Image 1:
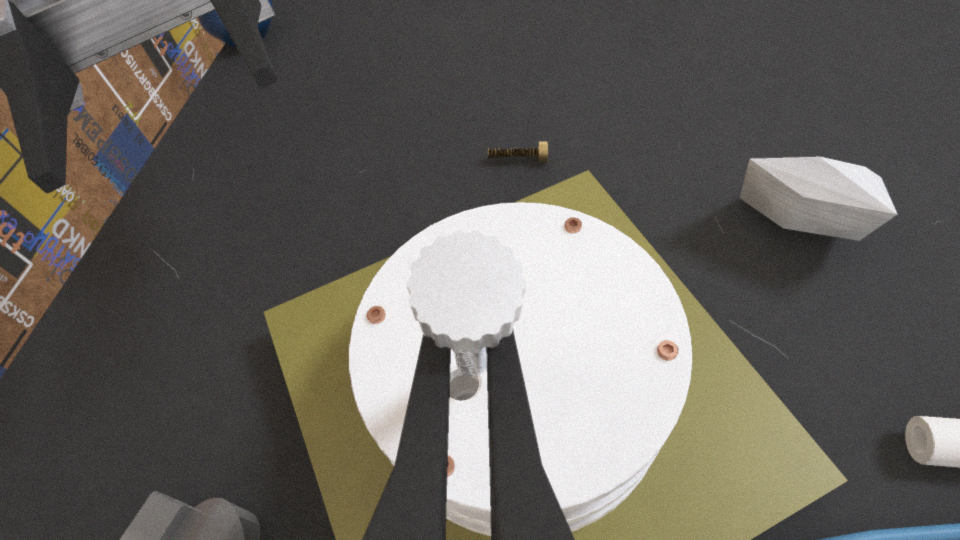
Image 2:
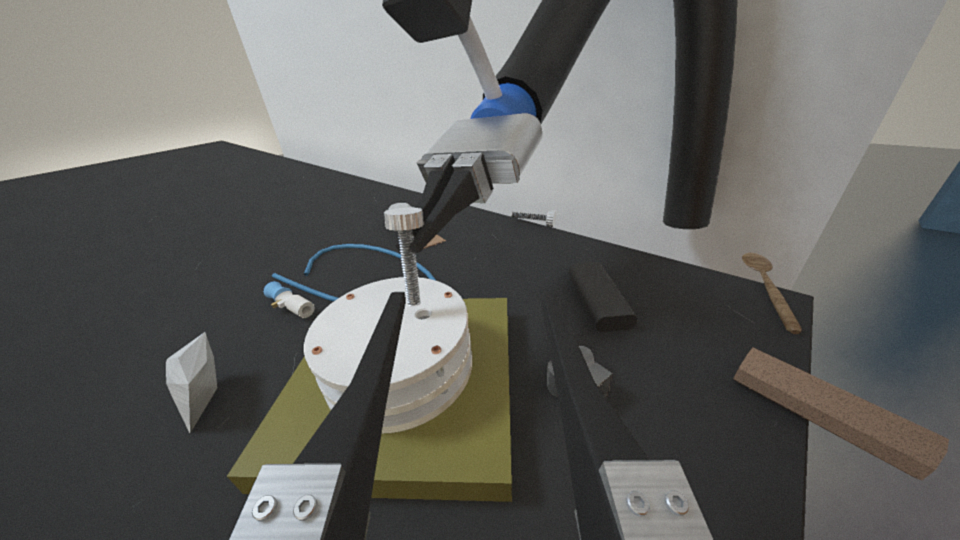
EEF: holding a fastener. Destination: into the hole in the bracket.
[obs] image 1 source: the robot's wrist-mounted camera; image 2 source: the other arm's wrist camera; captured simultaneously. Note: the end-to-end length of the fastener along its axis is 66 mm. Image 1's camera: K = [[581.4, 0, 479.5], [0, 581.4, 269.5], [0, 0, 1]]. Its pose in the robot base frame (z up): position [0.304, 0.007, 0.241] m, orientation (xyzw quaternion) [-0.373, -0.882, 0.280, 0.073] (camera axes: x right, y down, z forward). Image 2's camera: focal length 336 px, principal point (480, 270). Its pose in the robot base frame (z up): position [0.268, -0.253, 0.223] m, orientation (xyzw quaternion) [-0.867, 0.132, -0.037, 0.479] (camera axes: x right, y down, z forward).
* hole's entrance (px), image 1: (461, 383)
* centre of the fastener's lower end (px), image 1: (472, 362)
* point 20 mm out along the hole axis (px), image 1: (454, 356)
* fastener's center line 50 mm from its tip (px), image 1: (468, 309)
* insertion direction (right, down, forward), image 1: [0.08, 0.55, 0.83]
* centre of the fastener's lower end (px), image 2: (414, 303)
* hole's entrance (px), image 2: (423, 313)
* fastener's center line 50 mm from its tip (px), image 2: (406, 235)
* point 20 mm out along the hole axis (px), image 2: (418, 291)
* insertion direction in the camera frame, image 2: [0.06, 0.84, 0.54]
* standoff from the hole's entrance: 9.8 mm
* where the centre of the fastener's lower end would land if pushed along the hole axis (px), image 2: (416, 314)
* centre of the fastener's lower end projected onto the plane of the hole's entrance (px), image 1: (474, 374)

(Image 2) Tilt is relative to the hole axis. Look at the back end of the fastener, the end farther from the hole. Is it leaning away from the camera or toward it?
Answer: Away

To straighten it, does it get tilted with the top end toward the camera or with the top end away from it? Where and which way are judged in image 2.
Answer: Top toward

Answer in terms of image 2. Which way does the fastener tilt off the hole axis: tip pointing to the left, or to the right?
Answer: left

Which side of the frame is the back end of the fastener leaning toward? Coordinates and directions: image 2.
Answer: Right
